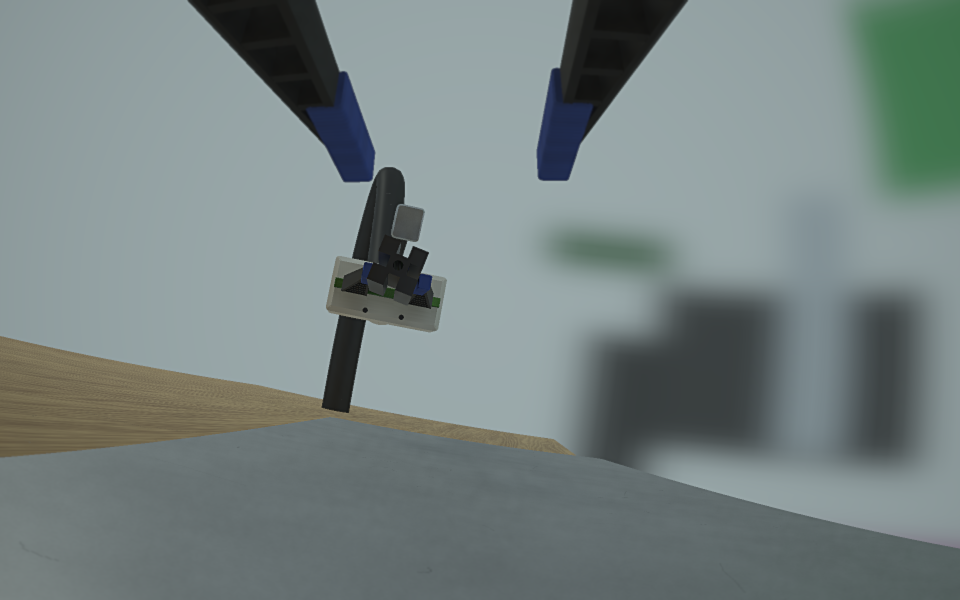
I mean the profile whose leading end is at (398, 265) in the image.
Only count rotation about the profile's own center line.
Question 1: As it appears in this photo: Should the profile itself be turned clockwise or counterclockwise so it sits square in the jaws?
Counterclockwise

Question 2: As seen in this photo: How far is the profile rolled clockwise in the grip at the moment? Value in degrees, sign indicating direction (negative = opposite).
11
